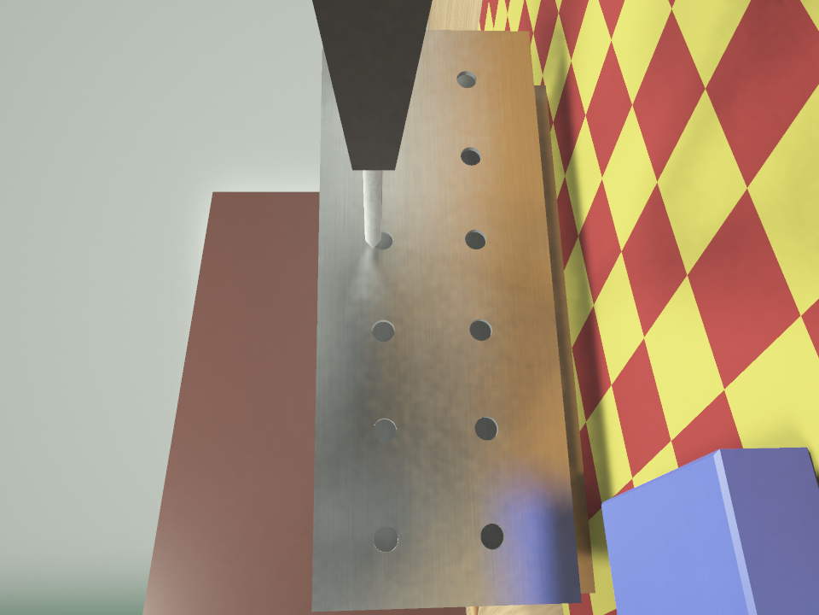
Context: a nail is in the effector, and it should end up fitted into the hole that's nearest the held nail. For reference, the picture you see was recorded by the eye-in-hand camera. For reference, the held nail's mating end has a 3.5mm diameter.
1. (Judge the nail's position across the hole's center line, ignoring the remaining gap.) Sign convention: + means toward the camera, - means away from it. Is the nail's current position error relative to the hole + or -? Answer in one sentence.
The error is +.
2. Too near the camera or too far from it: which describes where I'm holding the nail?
Too near the camera.
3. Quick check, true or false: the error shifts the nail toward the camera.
True
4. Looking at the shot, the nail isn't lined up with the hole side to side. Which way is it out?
Left
